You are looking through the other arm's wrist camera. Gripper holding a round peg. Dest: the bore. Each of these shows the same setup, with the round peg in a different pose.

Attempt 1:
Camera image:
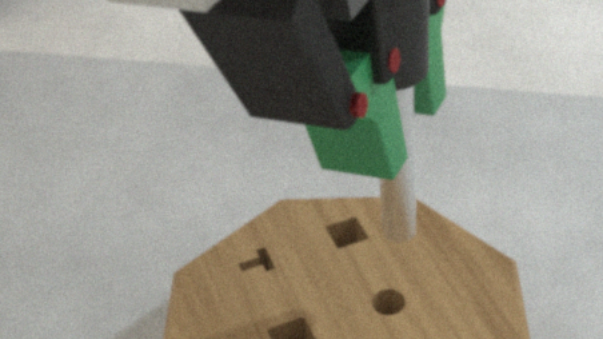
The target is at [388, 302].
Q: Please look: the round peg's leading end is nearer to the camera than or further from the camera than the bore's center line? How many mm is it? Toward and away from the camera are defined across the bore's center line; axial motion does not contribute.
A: Further, 3.7 mm
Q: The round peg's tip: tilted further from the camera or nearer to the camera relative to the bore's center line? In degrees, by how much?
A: Further, 3.7°
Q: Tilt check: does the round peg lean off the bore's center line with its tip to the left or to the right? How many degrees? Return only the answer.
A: Right, 1.5°

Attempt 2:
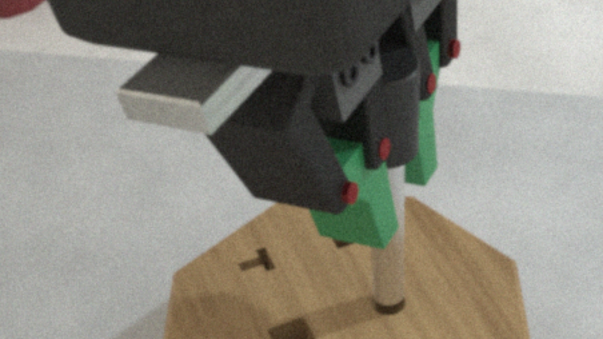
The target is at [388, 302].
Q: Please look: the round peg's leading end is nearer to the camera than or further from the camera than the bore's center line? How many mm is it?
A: 0.0 mm
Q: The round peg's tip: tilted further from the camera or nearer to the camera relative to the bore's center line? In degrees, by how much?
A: 0.0°
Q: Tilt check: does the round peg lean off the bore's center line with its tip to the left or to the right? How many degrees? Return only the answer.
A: 0.0°

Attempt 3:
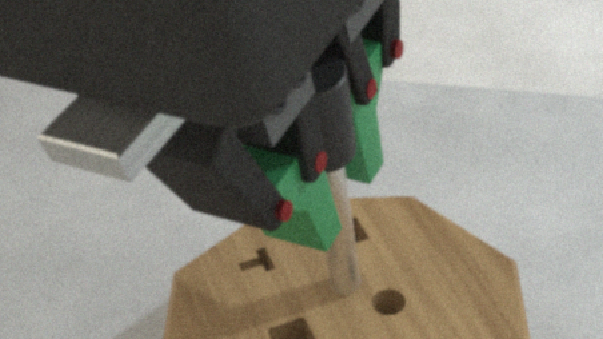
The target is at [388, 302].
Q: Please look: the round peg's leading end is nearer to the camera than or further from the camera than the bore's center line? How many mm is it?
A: Further, 7.1 mm
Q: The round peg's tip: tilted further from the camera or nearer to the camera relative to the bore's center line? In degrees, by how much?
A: Further, 4.4°
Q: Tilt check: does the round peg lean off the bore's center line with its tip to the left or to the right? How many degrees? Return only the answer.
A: Right, 2.6°

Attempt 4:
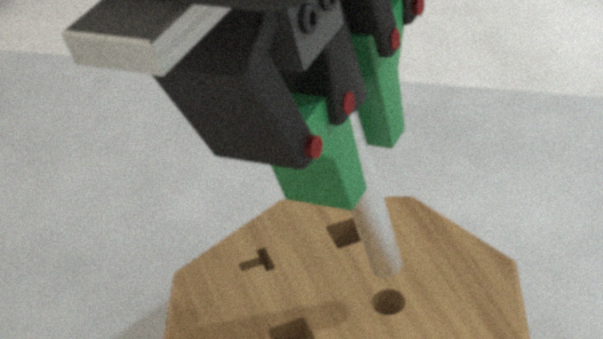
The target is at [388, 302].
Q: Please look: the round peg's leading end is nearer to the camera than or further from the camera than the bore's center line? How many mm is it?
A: Further, 1.4 mm
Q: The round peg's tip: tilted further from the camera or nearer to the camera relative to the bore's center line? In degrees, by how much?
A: Nearer, 5.0°
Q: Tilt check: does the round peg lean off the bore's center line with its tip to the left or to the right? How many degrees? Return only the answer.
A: Right, 12.2°

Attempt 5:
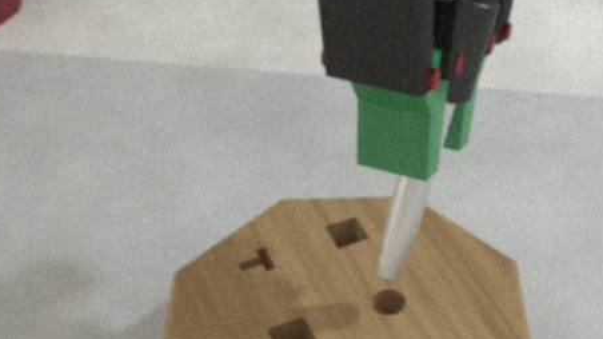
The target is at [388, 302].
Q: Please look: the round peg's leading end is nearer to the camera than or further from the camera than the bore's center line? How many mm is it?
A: 0.0 mm
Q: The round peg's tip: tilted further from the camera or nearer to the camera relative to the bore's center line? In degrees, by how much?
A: Nearer, 15.9°
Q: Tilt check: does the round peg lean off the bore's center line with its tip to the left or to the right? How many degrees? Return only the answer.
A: Left, 14.3°

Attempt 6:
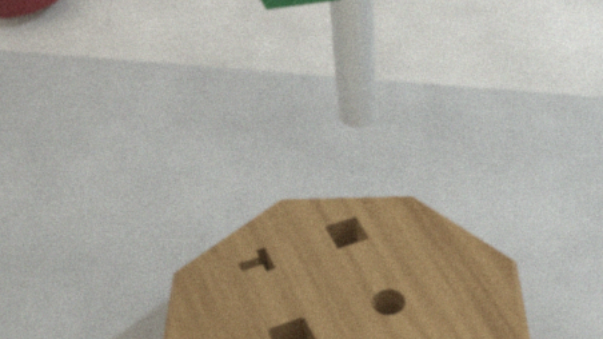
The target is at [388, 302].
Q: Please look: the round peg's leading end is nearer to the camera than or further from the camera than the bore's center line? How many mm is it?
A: Further, 3.4 mm
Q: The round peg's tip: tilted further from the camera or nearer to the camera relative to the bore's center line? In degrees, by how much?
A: 0.0°
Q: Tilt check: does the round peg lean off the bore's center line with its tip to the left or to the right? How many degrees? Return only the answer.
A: 0.0°

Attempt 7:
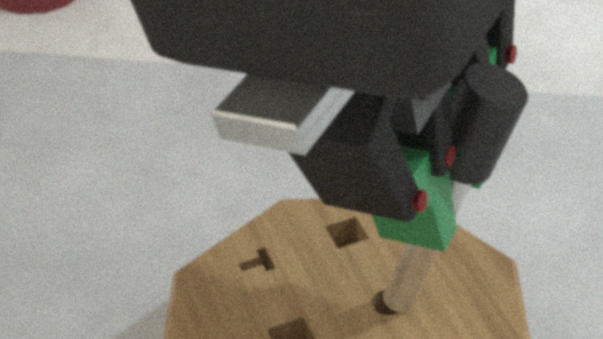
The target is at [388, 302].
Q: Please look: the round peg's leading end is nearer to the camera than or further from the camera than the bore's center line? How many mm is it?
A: Nearer, 0.8 mm
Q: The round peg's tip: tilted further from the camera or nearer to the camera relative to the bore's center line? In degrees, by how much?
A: Nearer, 0.3°
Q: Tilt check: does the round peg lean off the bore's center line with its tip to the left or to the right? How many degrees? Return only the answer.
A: Left, 16.6°

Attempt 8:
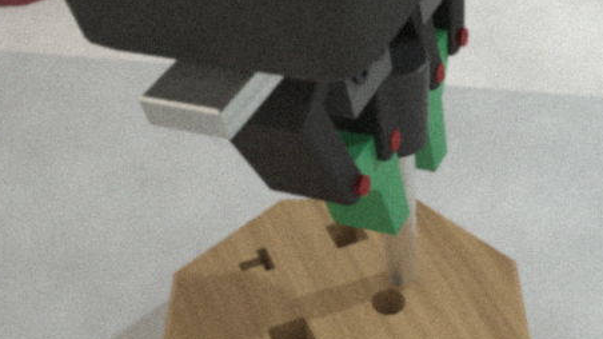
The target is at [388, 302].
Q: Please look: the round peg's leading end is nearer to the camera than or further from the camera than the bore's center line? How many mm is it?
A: Further, 8.7 mm
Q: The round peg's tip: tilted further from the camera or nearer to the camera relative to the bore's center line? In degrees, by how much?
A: Further, 2.6°
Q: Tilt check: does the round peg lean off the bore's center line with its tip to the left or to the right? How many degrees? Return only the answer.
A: Right, 1.3°
